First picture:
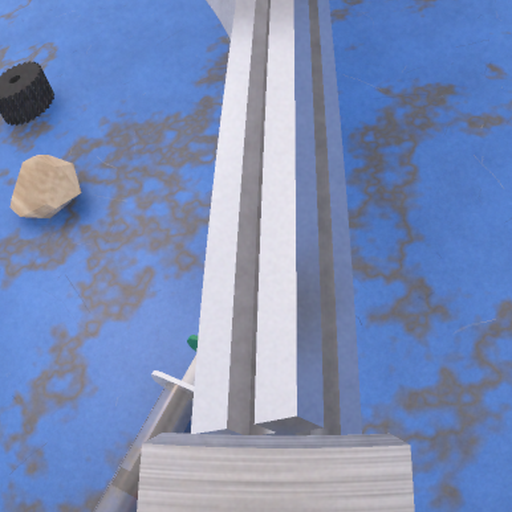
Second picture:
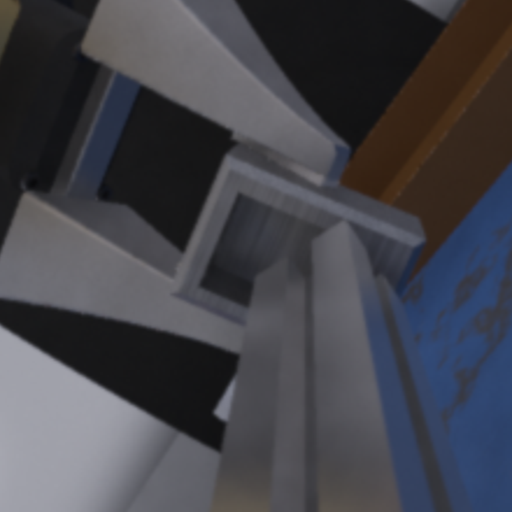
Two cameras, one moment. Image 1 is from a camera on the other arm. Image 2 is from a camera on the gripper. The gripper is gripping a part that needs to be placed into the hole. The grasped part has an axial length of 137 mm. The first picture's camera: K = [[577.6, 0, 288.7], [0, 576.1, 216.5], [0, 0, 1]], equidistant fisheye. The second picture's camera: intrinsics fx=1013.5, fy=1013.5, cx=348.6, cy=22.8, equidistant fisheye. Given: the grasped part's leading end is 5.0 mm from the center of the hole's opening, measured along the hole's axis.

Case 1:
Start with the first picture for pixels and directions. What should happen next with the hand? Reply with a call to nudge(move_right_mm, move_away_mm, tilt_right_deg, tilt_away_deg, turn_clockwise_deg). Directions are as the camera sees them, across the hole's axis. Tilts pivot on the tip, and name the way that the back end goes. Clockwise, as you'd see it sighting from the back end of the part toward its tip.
nudge(0.4, -13.0, 0, -3, -34)
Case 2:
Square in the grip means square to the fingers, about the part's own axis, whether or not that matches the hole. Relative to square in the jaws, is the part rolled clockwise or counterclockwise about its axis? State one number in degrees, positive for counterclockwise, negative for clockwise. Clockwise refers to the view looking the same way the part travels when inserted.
+31
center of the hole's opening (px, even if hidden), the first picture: [281, 456]
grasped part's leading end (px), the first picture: [278, 440]
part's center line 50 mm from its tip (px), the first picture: [281, 198]
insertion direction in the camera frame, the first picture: [0.00, 0.83, -0.56]
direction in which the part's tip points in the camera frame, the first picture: [0.00, 0.80, -0.60]
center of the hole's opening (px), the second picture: [267, 261]
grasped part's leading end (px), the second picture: [329, 290]
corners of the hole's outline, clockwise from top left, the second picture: [238, 191], [337, 234], [295, 328], [198, 286]
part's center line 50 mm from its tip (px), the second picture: [337, 383]
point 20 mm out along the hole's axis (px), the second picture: [257, 285]
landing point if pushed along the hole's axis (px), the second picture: [330, 284]
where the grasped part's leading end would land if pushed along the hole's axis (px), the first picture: [278, 470]
